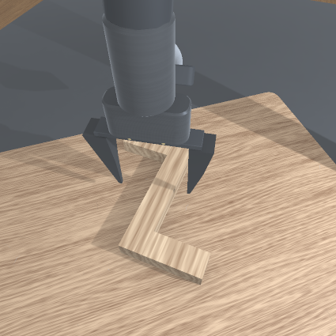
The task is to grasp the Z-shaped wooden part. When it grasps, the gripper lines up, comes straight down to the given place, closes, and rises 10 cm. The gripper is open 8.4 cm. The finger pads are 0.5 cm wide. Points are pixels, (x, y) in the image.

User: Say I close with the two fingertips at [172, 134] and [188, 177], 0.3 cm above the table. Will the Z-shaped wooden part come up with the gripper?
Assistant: No.
